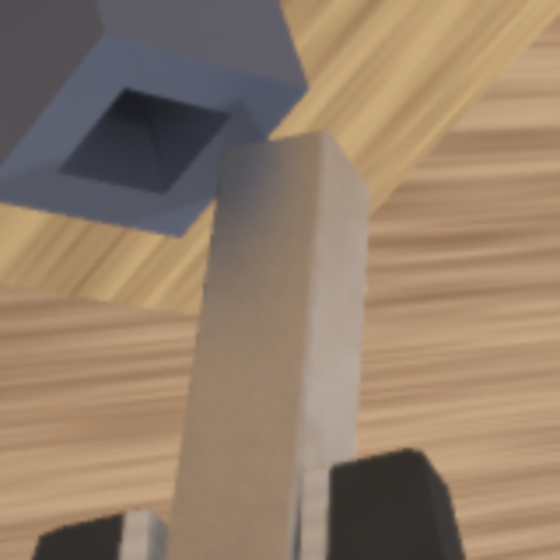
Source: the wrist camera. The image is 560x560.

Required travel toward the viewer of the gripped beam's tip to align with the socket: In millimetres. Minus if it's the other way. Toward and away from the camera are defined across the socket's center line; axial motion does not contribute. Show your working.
Tip at (297,173), socket at (145,143)
Gap along the axis ≈ 4.7 mm
Pushed straight in, it lands at (283,130)
Its miss has a component of 28.7 px away from the viewer
Scale that way ≈ 7.19 px/mm
Offset = 28.7 / 7.19 = 4.0 mm
Final answer: 4.0
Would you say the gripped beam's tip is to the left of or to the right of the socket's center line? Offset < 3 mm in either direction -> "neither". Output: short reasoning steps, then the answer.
Tip at (297,173), socket at (145,143)
Gap along the axis ≈ 4.7 mm
Pushed straight in, it lands at (283,130)
Its miss has a component of 136.3 px to the right
Scale that way ≈ 11.69 px/mm
Offset = 136.3 / 11.69 = 11.7 mm
Final answer: right
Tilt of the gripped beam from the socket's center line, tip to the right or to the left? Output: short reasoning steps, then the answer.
Tip at (297,173)
30 mm back along its center line: (261,528)
If it were straight, that would be at (405,505)
The difference has a component of 144.3 px to the left
At about 14.16 px/mm, that's 144.3 / 14.16 = 10.2 mm
Its rear end leans asin(10.2 / 30) = 20° that way, so its tip points to the right
Final answer: right
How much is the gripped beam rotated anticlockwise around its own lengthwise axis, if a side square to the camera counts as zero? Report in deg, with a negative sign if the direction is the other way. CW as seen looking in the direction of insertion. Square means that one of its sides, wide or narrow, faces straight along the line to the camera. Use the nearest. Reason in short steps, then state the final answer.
Across its tip, its midline runs from (244,183) to (351,162)
Square to the camera, that would run from (239,167) to (355,178)
So it's rolled about 27° anticlockwise
Final answer: 27
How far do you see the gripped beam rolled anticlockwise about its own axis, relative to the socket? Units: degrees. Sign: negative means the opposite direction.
-30
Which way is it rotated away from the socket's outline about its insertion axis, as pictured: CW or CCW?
CW
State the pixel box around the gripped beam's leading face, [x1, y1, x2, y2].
[219, 128, 373, 215]
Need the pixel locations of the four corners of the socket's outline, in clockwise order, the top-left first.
(124,87), (233,114), (164,195), (56,172)
